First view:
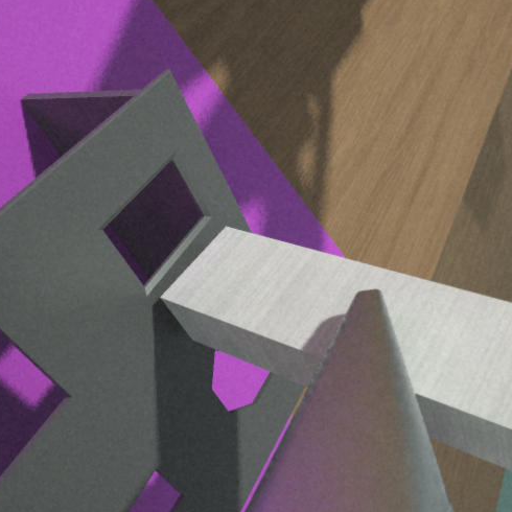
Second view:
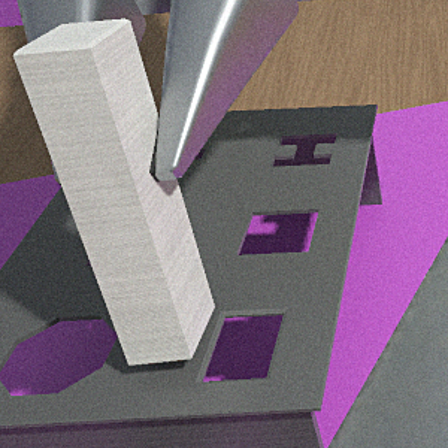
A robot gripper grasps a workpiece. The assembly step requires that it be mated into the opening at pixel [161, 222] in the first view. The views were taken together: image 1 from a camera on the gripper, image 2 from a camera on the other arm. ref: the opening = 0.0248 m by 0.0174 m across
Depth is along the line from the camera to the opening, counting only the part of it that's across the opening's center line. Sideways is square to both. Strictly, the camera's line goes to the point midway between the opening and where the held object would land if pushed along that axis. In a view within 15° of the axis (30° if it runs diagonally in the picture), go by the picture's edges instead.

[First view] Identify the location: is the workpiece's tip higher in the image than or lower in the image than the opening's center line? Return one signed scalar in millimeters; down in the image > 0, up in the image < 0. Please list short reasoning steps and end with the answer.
Tip at (206, 282), opening at (161, 222)
Gap along the axis ≈ 3.5 mm
Pushed straight in, it lands at (195, 280)
Its miss has a component of 53.8 px down in the image
Scale that way ≈ 4.19 px/mm
Offset = 53.8 / 4.19 = 12.8 mm
=> 12.8

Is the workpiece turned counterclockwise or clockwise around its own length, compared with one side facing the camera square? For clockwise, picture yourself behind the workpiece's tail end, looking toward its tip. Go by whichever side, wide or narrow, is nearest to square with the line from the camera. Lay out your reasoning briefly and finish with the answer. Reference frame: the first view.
Across its tip, its midline runs from (176, 315) to (234, 250)
Square to the camera, that would run from (190, 325) to (222, 239)
So it's rolled about 29° clockwise
=> clockwise

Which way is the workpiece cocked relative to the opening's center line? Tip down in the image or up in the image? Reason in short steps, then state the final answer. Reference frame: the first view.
Tip at (206, 282)
50 mm back along its center line: (379, 340)
If it were straight, that would be at (393, 306)
The difference has a component of 33.5 px down in the image
At about 4.8 px/mm, that's 33.5 / 4.8 = 7.0 mm
Its tail end leans asin(7.0 / 50) = 8° that way, so its tip points up in the image
=> up

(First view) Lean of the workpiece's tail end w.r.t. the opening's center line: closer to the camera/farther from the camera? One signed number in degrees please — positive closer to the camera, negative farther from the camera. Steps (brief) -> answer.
If it were straight, the workpiece would be seen about 50° from end-on
It's seen about 46° from end-on
Its tail end leans 50 - 46 = 4° closer to the camera, so its tip points farther from the camera
=> 4

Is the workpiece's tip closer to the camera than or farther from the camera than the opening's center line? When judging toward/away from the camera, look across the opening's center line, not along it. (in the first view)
farther
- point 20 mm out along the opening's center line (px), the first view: (232, 228)
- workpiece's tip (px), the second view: (174, 336)
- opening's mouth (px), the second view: (244, 343)
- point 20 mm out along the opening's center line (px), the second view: (227, 291)
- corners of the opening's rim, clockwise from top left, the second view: (224, 314), (283, 311), (265, 376), (200, 379)
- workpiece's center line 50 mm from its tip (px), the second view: (121, 176)
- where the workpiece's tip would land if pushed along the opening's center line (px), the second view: (178, 345)

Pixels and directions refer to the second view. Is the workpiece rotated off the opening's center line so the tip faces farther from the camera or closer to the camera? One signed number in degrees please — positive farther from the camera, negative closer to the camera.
-9

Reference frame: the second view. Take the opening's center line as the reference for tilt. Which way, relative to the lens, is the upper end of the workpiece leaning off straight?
Away from the lens
